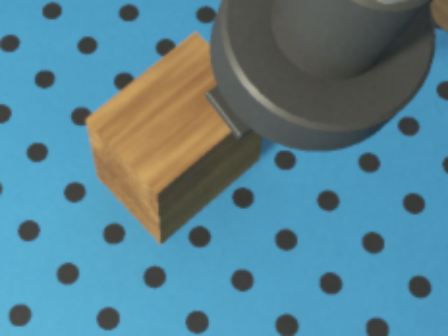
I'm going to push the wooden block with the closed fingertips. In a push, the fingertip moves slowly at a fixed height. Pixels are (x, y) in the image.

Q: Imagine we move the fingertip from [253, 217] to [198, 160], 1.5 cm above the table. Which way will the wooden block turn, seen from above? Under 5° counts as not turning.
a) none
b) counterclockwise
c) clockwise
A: b
